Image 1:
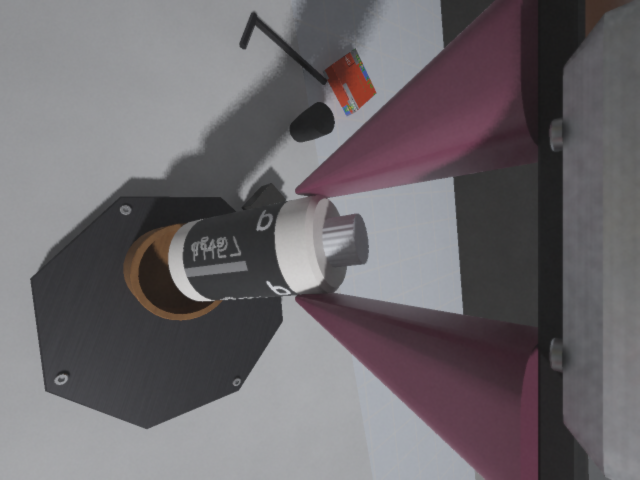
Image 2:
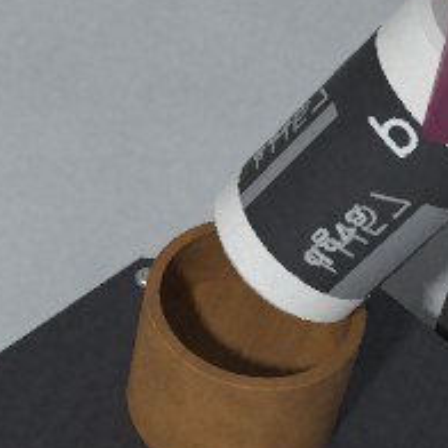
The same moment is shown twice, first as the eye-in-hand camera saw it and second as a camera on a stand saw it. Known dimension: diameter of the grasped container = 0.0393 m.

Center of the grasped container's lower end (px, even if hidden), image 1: [200, 260]
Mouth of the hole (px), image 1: [187, 271]
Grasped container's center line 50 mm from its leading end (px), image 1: [288, 248]
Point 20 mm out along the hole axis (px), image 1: [199, 274]
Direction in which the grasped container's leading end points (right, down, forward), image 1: [-0.91, 0.12, 0.40]
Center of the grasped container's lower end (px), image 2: [281, 254]
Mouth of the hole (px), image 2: [255, 300]
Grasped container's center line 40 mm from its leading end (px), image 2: [399, 140]
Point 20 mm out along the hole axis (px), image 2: [270, 241]
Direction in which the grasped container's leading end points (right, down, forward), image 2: [-0.53, 0.56, 0.64]
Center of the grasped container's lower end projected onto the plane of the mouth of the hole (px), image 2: [273, 283]
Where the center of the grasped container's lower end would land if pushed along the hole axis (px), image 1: [195, 260]
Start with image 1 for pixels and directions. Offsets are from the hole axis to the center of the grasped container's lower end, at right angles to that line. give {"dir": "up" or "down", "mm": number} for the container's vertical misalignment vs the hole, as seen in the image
{"dir": "up", "mm": 5.8}
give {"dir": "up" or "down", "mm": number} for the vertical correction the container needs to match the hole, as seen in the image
{"dir": "down", "mm": 5.8}
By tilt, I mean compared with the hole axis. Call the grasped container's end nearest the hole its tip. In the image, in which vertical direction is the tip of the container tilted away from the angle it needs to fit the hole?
Down
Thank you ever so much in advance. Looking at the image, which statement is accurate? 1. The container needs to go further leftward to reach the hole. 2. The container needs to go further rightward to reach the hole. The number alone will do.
1
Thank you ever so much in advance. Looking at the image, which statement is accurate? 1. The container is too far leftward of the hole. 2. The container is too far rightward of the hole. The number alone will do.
2
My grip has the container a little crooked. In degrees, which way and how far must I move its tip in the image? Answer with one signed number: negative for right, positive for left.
-28°
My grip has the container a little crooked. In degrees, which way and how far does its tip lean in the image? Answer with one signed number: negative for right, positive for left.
28°
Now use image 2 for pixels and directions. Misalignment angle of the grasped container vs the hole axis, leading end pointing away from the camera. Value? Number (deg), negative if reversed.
-12
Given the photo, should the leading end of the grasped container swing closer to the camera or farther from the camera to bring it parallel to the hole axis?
Farther
